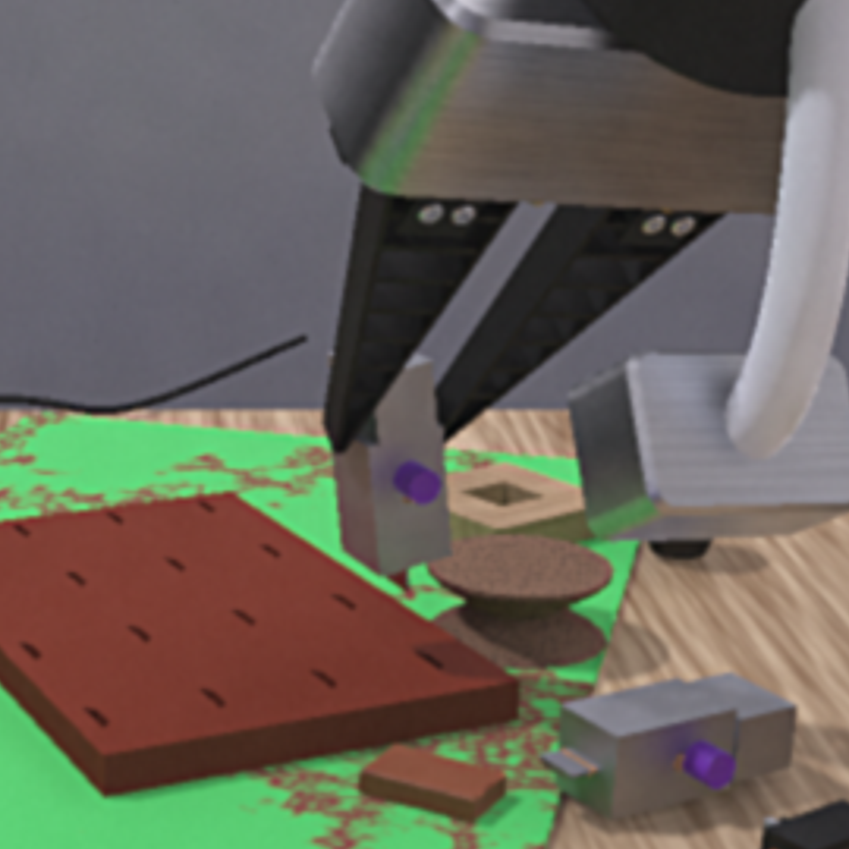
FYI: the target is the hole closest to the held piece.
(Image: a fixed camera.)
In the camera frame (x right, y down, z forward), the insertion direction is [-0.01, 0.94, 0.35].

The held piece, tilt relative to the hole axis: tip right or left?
right
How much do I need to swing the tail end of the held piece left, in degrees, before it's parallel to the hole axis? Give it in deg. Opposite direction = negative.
-7
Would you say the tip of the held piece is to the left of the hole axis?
yes
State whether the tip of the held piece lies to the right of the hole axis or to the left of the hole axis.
left
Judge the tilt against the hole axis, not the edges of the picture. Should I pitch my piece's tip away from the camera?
No.
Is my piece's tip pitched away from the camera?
Yes.
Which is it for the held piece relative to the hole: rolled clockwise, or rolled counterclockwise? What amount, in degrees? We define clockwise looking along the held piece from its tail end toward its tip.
Hard to tell from this view: probably between 9° clockwise and 22° counterclockwise. A closer look or another angle would help.
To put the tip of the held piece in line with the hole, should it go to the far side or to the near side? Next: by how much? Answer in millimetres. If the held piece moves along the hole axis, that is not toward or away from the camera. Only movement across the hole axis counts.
Hard to tell from this view: probably between 10.0 mm to the near side and 0.0 mm. A closer look or another angle would help.
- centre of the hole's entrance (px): [430, 660]
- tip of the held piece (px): [398, 584]
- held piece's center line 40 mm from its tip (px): [386, 442]
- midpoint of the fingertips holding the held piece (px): [378, 437]
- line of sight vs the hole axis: 68°
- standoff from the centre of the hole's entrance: 18.9 mm
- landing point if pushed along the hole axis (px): [396, 650]
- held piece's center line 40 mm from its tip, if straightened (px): [404, 437]
